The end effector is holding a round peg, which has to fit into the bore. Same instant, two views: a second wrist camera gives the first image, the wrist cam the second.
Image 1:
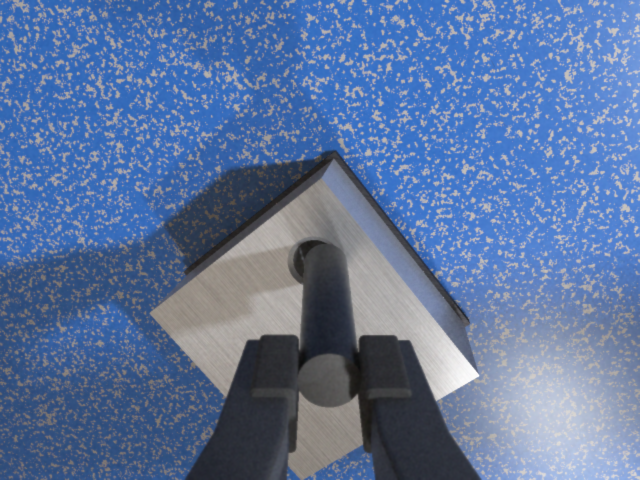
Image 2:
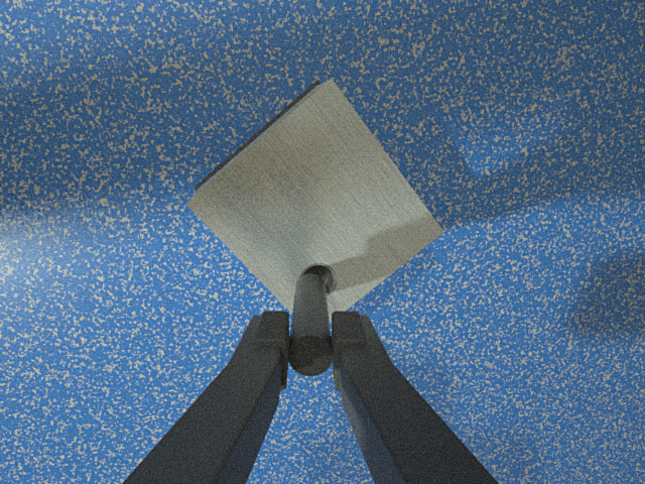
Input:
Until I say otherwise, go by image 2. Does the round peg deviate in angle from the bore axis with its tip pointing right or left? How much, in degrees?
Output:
6 degrees right

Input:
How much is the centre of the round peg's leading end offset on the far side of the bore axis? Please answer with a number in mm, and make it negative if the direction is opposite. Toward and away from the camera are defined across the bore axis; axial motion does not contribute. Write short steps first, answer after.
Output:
Image 2: tip at (310, 288), bore at (318, 281)
Image 1: tip at (325, 263), bore at (314, 262)
Let g be the gap along the axis, d the offset away from image 2's camera, and s the offset to the right in image 2
s ≈ -4.0 mm
In image 2 it looks 1.5 mm out along the axis: 0.41 g + 0.91 d + 0.03 s = 1.5
In image 1 it looks -1.0 mm out along the axis: 0.36 g - 0.74 d + 0.57 s = -1.0
Solving: g = 3.7 mm, d = 0.1 mm
Answer: 0.1

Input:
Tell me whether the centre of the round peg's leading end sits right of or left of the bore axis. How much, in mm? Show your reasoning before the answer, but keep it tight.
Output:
Tip at (310, 288), bore at (318, 281)
Gap along the axis ≈ 3.7 mm
Pushed straight in, it lands at (309, 284)
Its miss has a component of 9.5 px left
Scale that way ≈ 2.34 px/mm
Offset = 9.5 / 2.34 = 4.1 mm
Answer: 4.1 mm left

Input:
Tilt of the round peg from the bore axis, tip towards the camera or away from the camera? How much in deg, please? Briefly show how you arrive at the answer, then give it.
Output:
If it were straight, the round peg would be seen about 25° from end-on
It's seen about 19° from end-on
Its tail end leans 25 - 19 = 6° towards the camera, so its tip points away from the camera
Answer: 6 degrees away
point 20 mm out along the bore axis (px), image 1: (304, 287)
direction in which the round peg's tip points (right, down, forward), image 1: [0.00, -0.37, 0.93]
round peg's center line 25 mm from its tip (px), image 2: (310, 311)
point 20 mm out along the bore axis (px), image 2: (325, 301)
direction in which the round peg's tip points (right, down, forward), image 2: [0.00, -0.21, 0.98]
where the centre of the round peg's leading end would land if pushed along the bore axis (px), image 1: (327, 259)
